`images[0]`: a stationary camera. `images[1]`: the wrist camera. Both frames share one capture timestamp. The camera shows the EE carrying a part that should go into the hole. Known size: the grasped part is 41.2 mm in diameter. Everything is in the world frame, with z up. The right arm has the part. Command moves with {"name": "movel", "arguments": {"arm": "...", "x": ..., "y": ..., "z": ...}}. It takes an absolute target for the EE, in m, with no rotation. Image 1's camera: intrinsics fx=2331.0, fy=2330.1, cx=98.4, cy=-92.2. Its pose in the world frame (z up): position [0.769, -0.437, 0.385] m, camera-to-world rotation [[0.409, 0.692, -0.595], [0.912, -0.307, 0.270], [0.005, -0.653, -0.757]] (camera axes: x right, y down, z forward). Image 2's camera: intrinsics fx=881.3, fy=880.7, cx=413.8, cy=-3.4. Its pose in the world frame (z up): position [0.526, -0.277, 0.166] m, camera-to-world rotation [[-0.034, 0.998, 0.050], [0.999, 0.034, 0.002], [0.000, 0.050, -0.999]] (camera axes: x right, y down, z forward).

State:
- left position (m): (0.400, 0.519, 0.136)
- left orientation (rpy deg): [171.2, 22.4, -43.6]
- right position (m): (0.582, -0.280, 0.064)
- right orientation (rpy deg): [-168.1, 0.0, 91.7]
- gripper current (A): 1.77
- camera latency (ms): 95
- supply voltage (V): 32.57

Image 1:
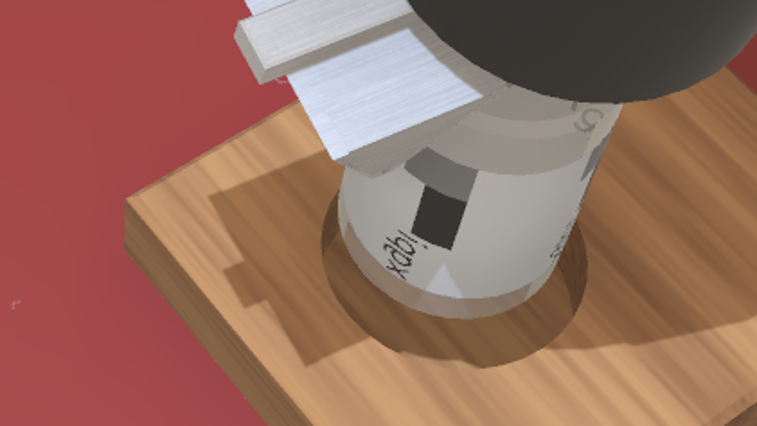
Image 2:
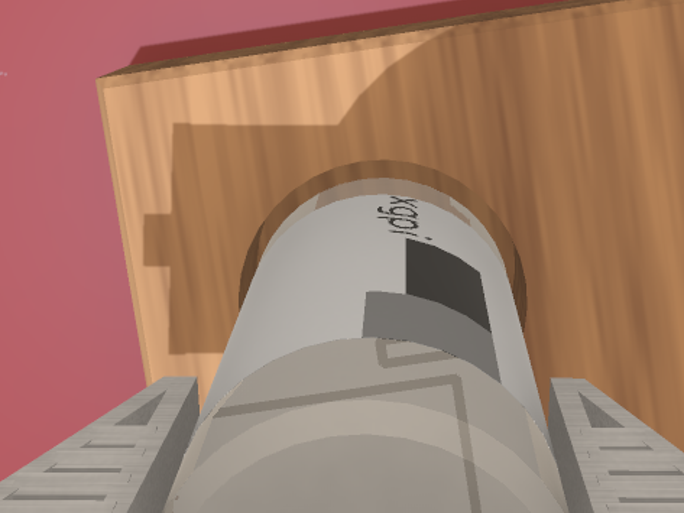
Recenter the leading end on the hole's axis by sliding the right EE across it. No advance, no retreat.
{"name": "movel", "arguments": {"arm": "right", "x": 0.585, "y": -0.280, "z": 0.064}}
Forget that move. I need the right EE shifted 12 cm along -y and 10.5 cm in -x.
{"name": "movel", "arguments": {"arm": "right", "x": 0.477, "y": -0.400, "z": 0.064}}
